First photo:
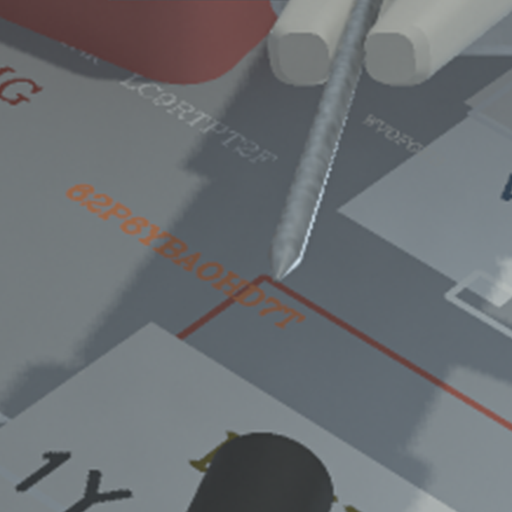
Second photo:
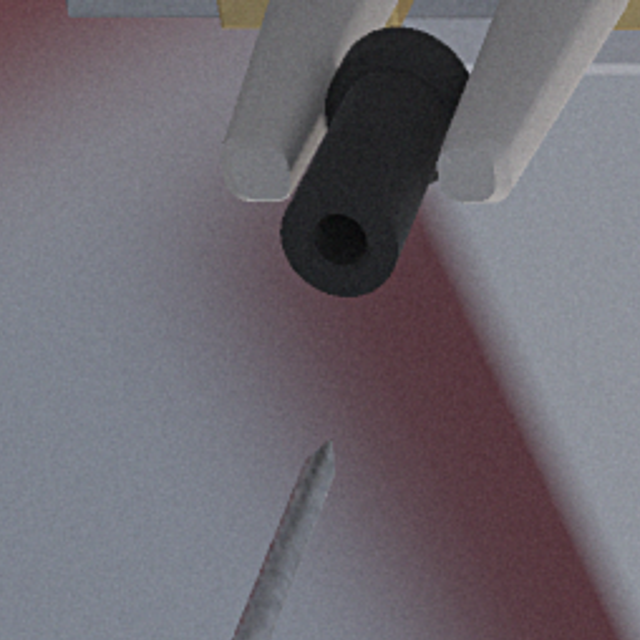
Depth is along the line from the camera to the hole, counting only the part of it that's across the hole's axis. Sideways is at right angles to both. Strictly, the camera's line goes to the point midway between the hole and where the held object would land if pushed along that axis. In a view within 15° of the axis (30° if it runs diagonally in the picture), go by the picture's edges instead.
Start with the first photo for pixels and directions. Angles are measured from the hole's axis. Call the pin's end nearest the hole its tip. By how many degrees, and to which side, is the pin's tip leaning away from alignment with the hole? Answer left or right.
4.2 degrees, right

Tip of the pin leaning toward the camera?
No

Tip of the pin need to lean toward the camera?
Yes

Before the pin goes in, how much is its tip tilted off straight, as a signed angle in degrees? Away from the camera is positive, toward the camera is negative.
+3.1°

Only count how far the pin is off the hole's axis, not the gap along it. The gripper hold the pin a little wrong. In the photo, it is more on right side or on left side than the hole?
Left side

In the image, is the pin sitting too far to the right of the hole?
No

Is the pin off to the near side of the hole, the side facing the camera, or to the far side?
near

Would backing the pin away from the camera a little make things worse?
No
